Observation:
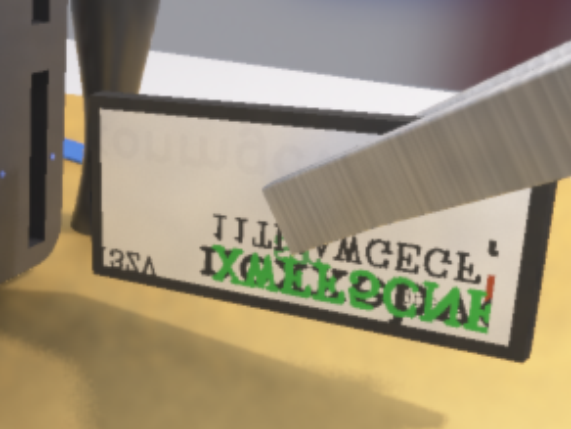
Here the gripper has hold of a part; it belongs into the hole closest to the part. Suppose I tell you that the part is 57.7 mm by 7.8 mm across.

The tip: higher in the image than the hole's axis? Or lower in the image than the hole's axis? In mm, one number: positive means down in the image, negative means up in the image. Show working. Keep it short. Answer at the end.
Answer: Tip at (94, 184), hole at (38, 161)
Gap along the axis ≈ 22.6 mm
Pushed straight in, it lands at (37, 169)
Its miss has a component of 8.2 px down in the image
Scale that way ≈ 3.06 px/mm
Offset = 8.2 / 3.06 = 2.7 mm
So: 2.7

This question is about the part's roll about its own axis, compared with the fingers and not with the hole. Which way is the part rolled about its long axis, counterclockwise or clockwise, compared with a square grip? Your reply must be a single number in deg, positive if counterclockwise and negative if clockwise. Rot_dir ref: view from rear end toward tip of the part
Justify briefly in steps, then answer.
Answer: Across its tip, its midline runs from (92, 96) to (96, 266)
Square in the fingers, that would run from (92, 96) to (96, 266)
So it's rolled about 0°
So: 0

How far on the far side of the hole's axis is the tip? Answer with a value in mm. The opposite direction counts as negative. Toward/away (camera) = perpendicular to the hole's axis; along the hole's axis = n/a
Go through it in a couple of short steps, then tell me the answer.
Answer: Tip at (94, 184), hole at (38, 161)
Gap along the axis ≈ 22.6 mm
Pushed straight in, it lands at (37, 169)
Its miss has a component of 1.6 px farther from the camera
Scale that way ≈ 1.8 px/mm
Offset = 1.6 / 1.8 = 0.9 mm
So: 0.9

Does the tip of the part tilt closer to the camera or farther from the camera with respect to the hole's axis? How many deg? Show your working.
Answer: If it were straight, the part would be seen about 58° from end-on
It's seen about 60° from end-on
Its rear end leans 60 - 58 = 2° farther from the camera, so its tip points closer to the camera
So: Closer, 2 degrees
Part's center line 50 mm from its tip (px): (244, 205)
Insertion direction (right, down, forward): [-0.82, -0.23, 0.53]
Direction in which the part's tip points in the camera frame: [-0.85, -0.15, 0.50]
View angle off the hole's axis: 54 degrees
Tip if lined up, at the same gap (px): (95, 175)
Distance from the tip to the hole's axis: 2.8 mm
